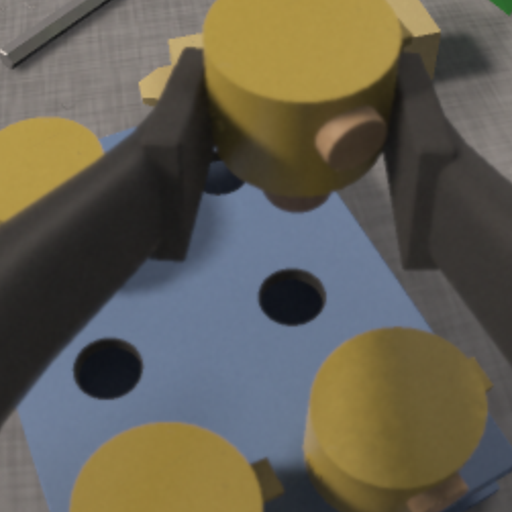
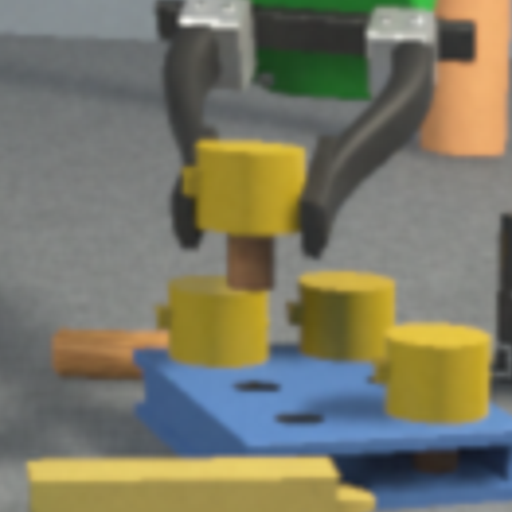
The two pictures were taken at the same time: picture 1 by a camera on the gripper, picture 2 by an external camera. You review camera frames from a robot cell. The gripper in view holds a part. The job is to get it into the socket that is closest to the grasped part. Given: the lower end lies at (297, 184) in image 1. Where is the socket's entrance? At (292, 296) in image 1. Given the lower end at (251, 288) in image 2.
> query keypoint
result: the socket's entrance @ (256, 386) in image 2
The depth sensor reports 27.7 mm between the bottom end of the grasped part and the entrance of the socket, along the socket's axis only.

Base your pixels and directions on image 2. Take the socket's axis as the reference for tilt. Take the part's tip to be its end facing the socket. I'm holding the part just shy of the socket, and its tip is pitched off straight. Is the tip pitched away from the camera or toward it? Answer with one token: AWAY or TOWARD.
TOWARD

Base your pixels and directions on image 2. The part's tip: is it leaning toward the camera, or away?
toward

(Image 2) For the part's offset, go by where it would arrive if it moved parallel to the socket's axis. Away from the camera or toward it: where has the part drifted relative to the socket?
Toward it

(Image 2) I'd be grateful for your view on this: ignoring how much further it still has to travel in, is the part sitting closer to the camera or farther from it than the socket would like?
closer
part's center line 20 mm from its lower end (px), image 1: (300, 107)
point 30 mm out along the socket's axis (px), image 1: (296, 203)
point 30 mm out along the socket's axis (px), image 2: (255, 275)
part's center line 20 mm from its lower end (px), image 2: (250, 210)
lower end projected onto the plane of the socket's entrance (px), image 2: (252, 391)
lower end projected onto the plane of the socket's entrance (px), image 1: (293, 271)

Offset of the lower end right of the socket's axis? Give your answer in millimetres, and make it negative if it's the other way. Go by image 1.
0.0

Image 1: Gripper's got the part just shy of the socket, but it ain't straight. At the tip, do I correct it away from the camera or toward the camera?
Toward

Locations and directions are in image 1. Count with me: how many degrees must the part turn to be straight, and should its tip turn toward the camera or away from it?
3 degrees, toward the camera.
